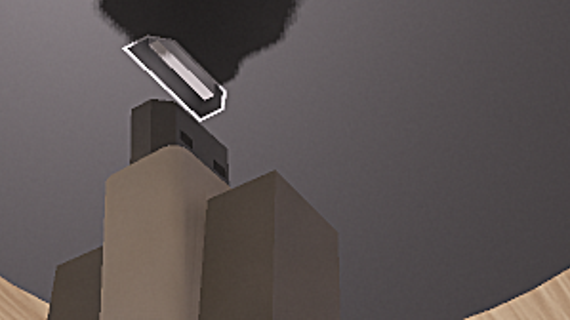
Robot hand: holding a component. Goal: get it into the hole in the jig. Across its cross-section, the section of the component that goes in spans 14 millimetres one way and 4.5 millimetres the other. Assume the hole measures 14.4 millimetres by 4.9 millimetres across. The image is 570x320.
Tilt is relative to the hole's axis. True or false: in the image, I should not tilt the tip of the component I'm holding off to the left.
True

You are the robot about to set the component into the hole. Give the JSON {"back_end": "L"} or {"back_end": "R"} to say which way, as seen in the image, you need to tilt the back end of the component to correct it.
{"back_end": "L"}

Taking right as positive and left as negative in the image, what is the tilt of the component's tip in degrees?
-3°

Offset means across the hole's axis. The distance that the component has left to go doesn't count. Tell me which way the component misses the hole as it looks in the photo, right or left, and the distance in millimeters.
Right, 0.8 millimeters

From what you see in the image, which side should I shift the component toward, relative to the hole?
The left
